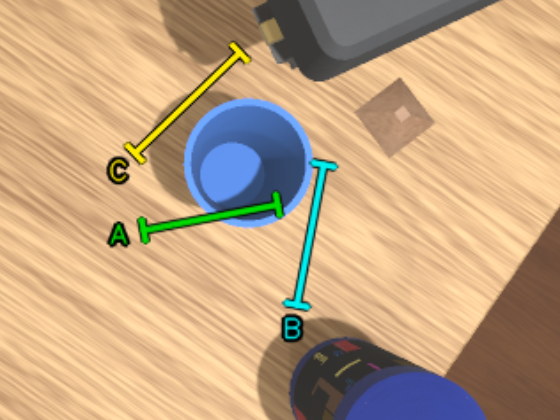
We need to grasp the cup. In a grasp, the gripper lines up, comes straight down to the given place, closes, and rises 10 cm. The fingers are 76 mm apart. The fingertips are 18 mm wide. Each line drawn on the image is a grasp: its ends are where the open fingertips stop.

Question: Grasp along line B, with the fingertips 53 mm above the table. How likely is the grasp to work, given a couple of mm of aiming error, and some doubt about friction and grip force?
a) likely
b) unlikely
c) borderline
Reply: b
